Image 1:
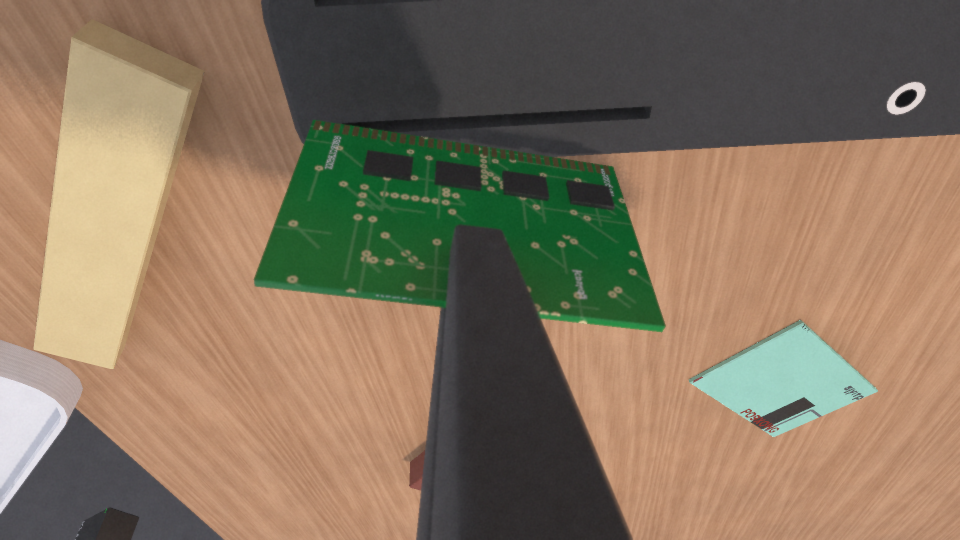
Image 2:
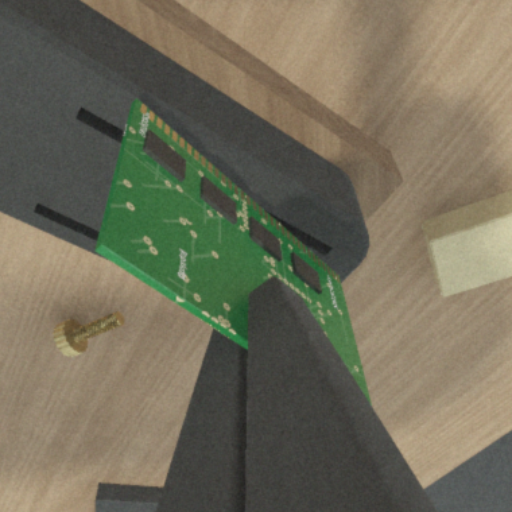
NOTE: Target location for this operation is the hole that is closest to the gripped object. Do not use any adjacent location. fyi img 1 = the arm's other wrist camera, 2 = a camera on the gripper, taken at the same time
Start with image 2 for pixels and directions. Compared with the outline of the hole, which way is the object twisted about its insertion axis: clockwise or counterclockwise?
It's twisted clockwise.
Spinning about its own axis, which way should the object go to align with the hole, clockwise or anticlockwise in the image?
It should go anticlockwise.
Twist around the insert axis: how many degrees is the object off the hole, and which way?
13°, clockwise
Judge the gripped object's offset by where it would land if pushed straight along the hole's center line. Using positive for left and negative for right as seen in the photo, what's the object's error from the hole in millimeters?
-7.7 mm
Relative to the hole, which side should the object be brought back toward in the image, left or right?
Left
